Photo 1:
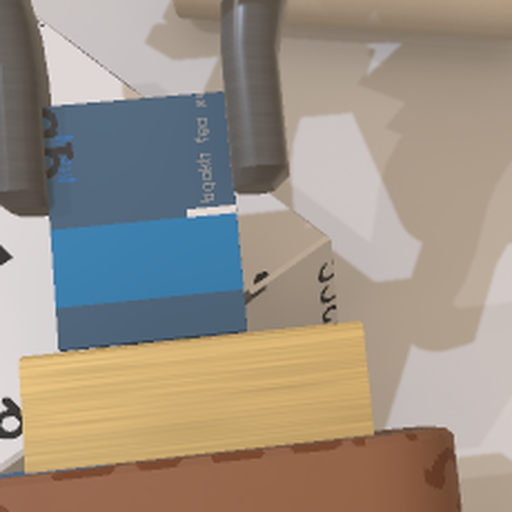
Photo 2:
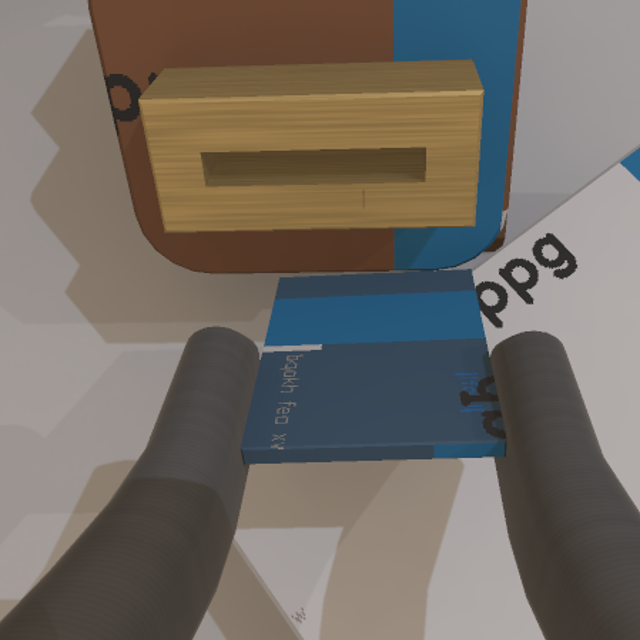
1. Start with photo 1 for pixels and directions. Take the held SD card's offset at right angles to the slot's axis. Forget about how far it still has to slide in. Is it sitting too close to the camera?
No
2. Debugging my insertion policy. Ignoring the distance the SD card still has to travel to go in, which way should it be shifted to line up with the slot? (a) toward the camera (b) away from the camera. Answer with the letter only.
a
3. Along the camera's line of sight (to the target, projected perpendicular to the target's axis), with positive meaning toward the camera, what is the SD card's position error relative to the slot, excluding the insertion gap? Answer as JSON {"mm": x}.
{"mm": -15.1}
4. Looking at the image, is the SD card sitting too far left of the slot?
Yes
